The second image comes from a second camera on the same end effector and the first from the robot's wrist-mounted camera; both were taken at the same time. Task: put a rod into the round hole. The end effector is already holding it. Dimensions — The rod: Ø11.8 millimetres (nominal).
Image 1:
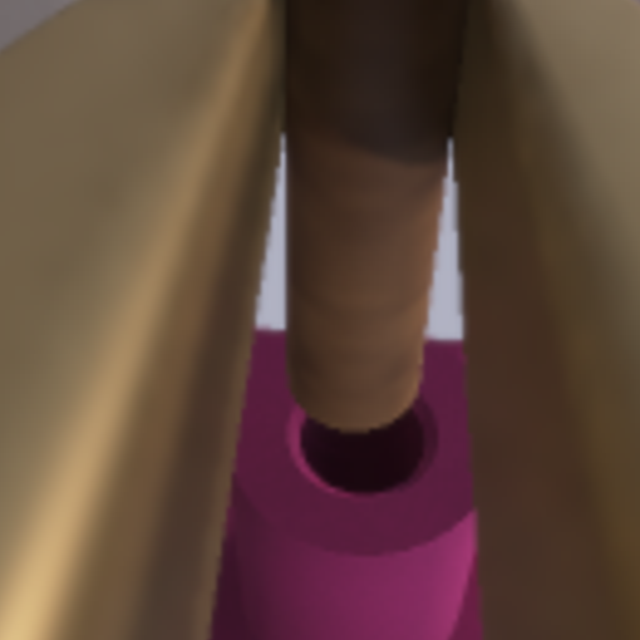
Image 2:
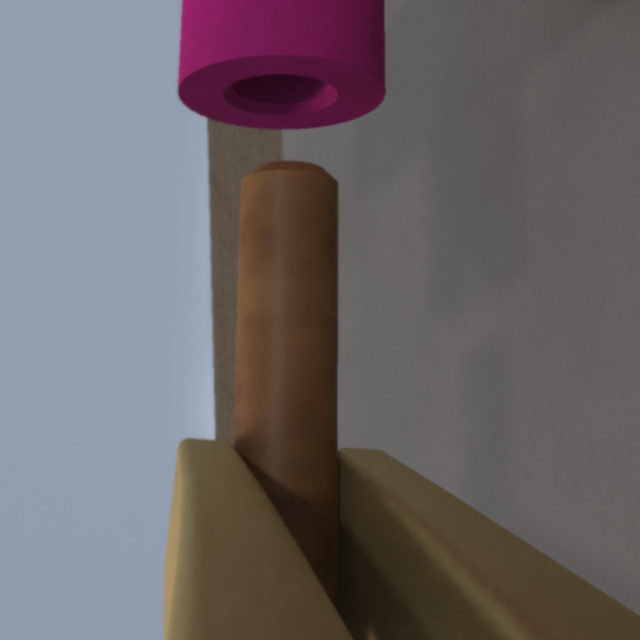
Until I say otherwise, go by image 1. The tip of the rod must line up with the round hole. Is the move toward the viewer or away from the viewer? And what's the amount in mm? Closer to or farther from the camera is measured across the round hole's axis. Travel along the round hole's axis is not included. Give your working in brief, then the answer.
Image 1: tip at (352, 383), round hole at (363, 433)
Image 2: tip at (289, 171), round hole at (280, 95)
Let g be the gap along the axis, d the offset away from image 1's camera, and s the offset to the right in image 1
s ≈ -1.3 mm
In image 1 it looks 4.5 mm out along the axis: 0.5 g + 0.87 d + 0.01 s = 4.5
In image 2 it looks 9.3 mm out along the axis: 0.93 g + 0.35 d - 0.1 s = 9.3
Solving: g = 10.1 mm, d = -0.6 mm
So: 0.6 mm away
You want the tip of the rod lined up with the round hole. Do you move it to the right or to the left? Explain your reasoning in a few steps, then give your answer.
Tip at (352, 383), round hole at (363, 433)
Gap along the axis ≈ 10.0 mm
Pushed straight in, it lands at (349, 437)
Its miss has a component of 13.2 px to the left
Scale that way ≈ 10.5 px/mm
Offset = 13.2 / 10.5 = 1.3 mm
So: Right
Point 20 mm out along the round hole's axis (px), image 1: (371, 316)
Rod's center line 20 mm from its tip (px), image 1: (361, 249)
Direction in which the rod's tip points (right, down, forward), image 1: [-0.08, 0.74, 0.67]
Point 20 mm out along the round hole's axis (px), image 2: (277, 250)
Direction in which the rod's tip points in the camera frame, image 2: [0.05, -0.96, 0.28]
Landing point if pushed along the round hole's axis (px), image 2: (290, 95)
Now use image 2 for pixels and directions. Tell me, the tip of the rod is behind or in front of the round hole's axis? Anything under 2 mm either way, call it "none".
none
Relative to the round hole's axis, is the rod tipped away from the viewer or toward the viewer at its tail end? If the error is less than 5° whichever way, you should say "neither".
neither
